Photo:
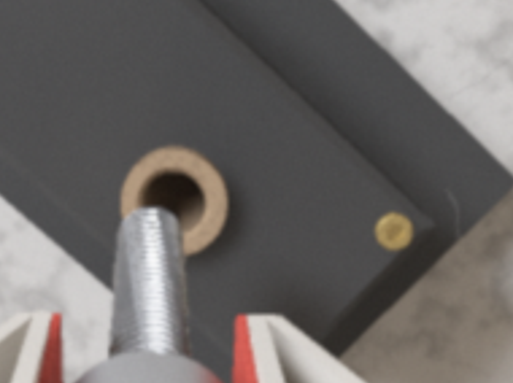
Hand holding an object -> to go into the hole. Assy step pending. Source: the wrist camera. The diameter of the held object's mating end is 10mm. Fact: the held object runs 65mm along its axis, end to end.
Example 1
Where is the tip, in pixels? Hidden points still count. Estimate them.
[150, 236]
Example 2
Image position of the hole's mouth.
[173, 204]
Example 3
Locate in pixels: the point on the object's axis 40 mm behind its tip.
[149, 360]
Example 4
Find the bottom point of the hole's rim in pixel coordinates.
[173, 236]
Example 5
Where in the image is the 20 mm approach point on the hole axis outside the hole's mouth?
[165, 227]
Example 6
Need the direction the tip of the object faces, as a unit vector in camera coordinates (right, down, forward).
[-0.01, -0.48, 0.88]
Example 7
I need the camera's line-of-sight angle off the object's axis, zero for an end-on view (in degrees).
21.0°
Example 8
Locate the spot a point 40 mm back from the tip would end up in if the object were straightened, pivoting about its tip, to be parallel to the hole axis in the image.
[122, 310]
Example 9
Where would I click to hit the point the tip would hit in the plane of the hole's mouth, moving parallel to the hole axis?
[161, 208]
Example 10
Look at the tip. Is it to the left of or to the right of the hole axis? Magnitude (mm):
Left, 2.1 mm
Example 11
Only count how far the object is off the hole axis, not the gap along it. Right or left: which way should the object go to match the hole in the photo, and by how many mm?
Right, 2.1 mm
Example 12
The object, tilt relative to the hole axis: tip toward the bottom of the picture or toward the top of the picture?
Up
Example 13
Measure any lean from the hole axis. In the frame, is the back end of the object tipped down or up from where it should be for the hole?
down
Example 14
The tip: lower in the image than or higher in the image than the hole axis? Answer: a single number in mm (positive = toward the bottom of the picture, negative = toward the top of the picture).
+0.7
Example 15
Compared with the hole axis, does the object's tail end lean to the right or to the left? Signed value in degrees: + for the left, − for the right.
-4.2
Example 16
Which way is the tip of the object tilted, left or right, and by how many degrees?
Left, 4.2 degrees
